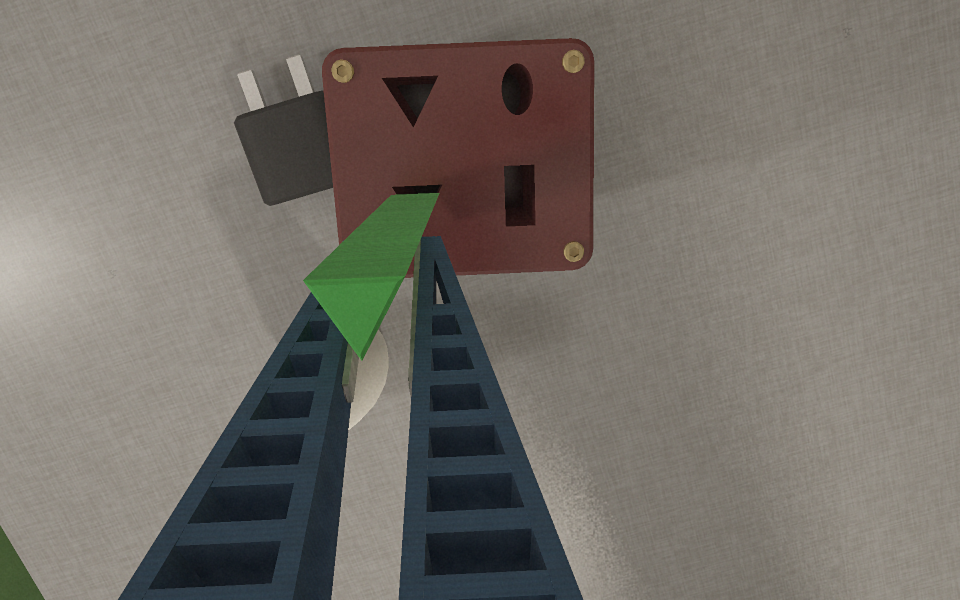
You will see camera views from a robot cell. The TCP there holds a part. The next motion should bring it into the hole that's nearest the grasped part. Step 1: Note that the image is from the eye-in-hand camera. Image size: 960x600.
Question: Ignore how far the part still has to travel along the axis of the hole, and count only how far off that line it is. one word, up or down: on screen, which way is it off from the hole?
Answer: down

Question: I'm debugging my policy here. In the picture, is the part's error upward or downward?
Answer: Downward

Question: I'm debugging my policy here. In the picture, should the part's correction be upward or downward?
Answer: Upward
